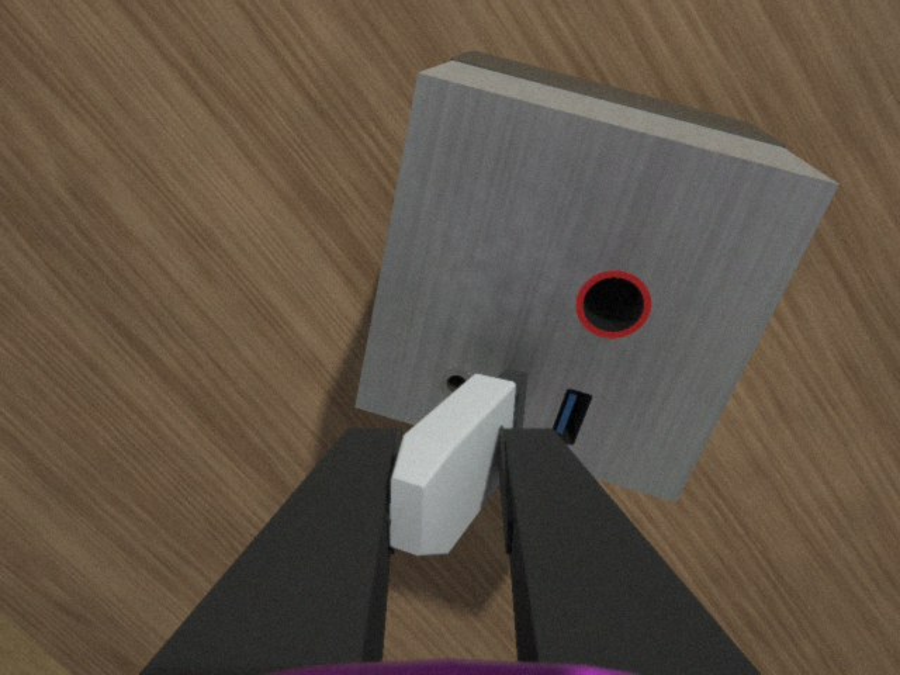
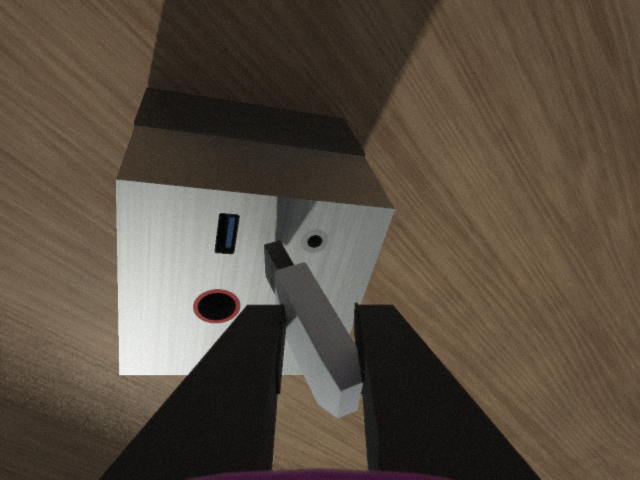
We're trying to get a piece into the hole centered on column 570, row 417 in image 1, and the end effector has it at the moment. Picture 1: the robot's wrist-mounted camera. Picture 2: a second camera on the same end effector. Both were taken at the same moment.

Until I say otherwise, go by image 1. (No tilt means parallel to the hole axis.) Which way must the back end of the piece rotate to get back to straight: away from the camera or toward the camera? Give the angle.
Away from the camera, 7°

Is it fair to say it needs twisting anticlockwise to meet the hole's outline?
No

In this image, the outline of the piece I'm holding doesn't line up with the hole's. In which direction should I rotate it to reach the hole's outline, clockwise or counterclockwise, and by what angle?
Clockwise, 12°.

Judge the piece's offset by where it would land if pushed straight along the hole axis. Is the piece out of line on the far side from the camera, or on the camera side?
On the camera side, 5.7 mm.

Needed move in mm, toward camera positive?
-5.7 mm

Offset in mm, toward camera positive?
5.7 mm

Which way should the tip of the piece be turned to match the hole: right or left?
Left

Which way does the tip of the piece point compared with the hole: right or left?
Right

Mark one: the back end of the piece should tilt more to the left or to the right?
right

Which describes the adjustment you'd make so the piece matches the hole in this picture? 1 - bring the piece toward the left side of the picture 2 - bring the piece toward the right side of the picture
2

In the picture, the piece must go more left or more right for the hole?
More right

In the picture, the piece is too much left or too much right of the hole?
Too much left
